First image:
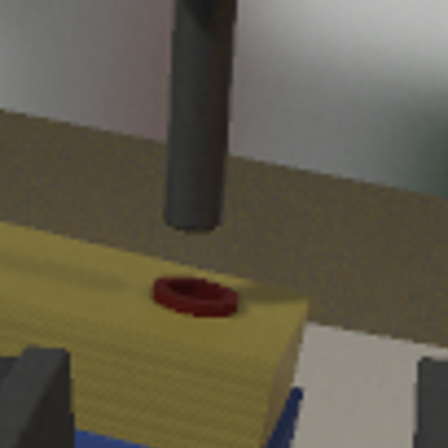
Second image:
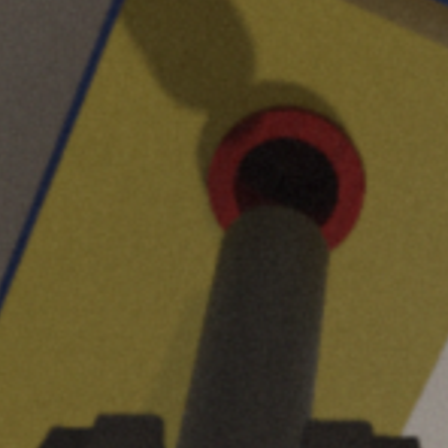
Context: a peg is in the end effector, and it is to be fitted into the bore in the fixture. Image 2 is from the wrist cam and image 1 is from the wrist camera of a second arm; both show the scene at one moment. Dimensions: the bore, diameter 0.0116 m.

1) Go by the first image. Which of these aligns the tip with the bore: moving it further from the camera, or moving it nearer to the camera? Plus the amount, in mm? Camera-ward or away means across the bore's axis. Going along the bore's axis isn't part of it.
0 mm
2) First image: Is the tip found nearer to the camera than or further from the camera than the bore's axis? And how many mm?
0 mm
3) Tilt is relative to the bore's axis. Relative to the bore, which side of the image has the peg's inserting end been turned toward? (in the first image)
Right
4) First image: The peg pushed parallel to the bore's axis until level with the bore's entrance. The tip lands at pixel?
x=181, y=287
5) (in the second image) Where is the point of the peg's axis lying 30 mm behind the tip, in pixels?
x=251, y=393
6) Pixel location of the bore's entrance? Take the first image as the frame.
x=196, y=290
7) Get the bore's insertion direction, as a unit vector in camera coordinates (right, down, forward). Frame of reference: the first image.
[-0.21, 0.92, 0.33]
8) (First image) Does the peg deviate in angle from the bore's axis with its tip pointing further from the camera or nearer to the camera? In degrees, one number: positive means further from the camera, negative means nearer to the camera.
+2
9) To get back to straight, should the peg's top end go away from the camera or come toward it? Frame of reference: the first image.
Away
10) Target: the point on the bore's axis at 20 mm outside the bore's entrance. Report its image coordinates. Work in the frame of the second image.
x=272, y=246
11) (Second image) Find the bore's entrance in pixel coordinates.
x=286, y=188
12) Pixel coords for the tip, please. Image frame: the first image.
x=192, y=225
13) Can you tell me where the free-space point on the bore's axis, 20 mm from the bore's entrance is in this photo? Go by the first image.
x=215, y=192
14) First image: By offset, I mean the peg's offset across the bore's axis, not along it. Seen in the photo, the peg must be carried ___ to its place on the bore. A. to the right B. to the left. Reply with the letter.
A
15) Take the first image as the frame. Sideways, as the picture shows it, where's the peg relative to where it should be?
Too far left
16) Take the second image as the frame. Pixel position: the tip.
x=274, y=252
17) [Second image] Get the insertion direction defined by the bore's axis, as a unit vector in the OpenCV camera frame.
[0.02, -0.40, 0.92]
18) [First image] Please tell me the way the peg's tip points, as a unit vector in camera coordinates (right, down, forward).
[-0.10, 0.92, 0.37]
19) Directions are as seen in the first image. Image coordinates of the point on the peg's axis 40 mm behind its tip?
x=204, y=14
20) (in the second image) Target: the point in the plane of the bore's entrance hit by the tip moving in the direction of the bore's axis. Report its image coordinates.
x=283, y=215
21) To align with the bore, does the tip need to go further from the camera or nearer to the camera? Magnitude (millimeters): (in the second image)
nearer, 3 mm
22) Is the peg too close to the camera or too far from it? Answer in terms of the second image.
Too far
